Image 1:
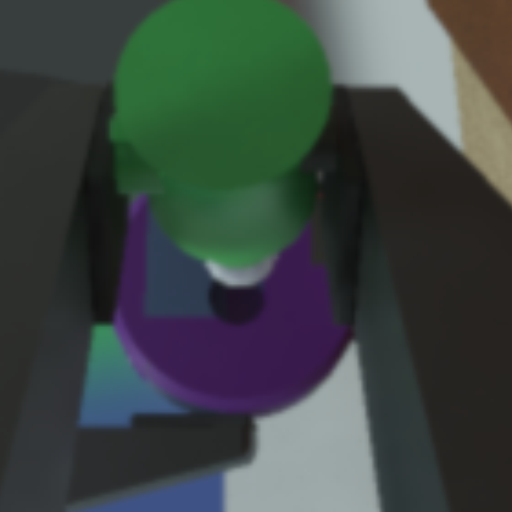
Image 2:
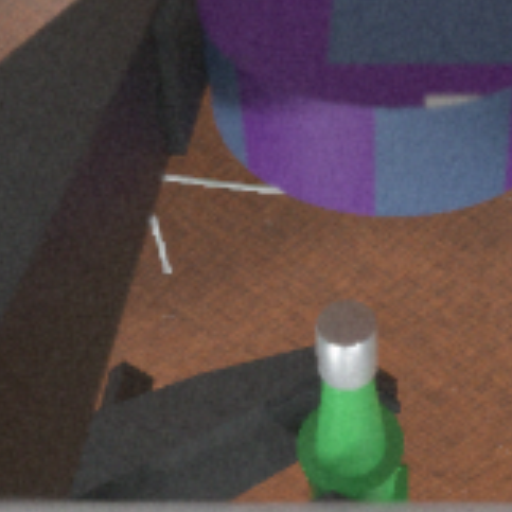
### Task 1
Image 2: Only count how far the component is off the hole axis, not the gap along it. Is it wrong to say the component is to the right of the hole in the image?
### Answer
Yes
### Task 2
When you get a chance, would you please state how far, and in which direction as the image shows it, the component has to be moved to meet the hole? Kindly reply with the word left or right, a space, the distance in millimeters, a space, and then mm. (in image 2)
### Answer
right 4 mm
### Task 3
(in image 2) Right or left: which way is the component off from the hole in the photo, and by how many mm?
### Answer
Left, 4 mm
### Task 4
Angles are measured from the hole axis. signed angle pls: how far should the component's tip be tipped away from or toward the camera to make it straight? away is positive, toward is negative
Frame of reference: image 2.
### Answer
-2°
